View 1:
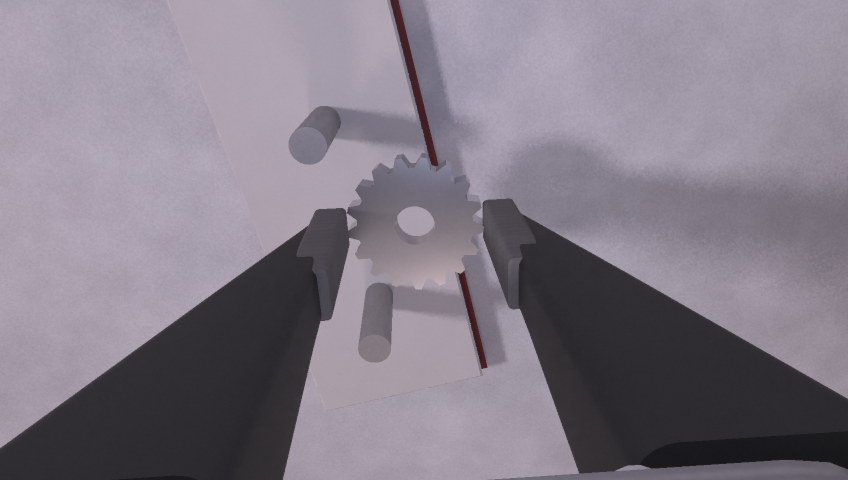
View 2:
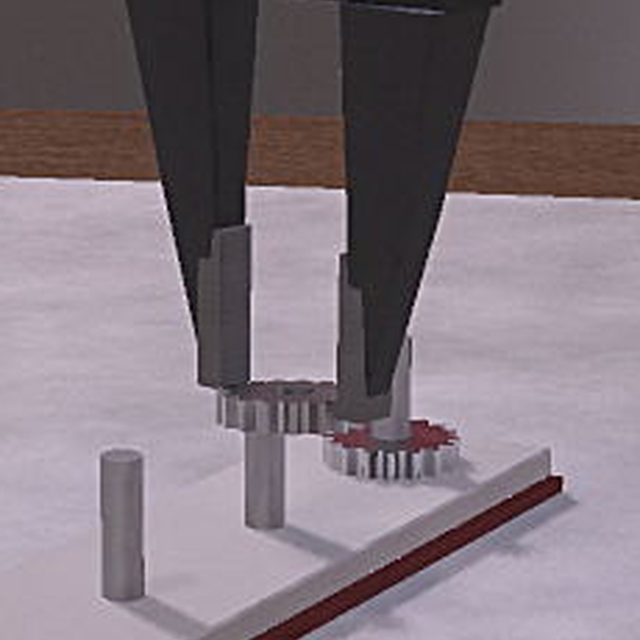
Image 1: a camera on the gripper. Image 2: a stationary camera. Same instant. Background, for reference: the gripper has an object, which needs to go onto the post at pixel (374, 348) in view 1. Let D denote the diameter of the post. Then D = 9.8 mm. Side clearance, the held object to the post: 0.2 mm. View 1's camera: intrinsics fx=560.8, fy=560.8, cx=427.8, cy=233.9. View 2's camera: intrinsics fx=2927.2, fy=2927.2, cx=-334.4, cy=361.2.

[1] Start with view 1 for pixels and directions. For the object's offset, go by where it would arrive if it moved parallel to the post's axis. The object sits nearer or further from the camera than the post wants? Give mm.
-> Nearer, 43 mm.

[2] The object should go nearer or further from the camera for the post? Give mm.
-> Further, 43 mm.

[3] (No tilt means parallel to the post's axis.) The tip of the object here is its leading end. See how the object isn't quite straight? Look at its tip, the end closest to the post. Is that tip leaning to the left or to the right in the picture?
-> Right

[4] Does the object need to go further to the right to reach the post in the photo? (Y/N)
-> N

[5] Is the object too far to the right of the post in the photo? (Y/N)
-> Y

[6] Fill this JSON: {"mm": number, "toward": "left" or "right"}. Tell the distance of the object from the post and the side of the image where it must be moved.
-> {"mm": 11, "toward": "left"}

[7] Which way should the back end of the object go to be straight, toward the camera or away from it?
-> Away from the camera, by 4°.

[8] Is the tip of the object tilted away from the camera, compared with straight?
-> Yes

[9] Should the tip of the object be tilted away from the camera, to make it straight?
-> No
